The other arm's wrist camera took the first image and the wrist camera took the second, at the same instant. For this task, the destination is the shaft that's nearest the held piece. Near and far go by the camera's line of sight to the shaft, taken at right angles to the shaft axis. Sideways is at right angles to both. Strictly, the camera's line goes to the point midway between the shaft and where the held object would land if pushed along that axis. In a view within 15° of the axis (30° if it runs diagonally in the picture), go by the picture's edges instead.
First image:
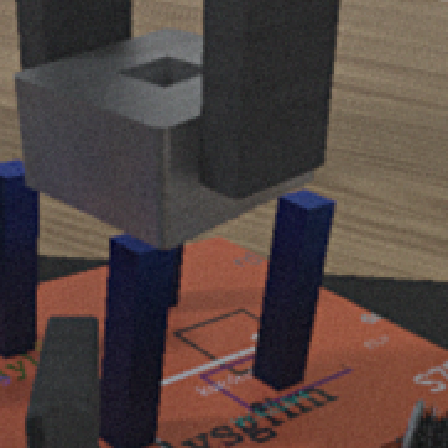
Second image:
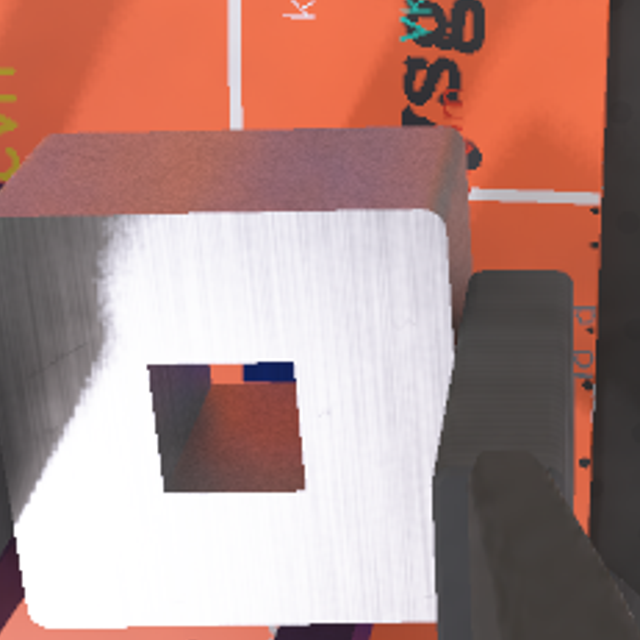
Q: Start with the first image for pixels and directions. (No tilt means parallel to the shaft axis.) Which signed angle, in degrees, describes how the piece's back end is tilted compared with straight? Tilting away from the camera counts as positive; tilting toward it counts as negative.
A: -5°
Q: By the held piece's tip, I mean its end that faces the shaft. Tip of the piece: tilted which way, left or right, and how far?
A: 6° to the right
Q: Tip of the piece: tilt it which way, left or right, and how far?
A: 6° to the left
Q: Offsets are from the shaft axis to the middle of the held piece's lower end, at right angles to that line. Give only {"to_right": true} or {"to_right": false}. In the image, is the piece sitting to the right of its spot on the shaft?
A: {"to_right": true}
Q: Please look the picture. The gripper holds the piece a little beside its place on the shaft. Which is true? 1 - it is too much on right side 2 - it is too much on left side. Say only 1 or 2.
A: 1
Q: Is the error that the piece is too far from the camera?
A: Yes
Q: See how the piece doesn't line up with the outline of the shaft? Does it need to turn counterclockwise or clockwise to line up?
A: clockwise
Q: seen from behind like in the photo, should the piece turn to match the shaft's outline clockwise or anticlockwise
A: clockwise
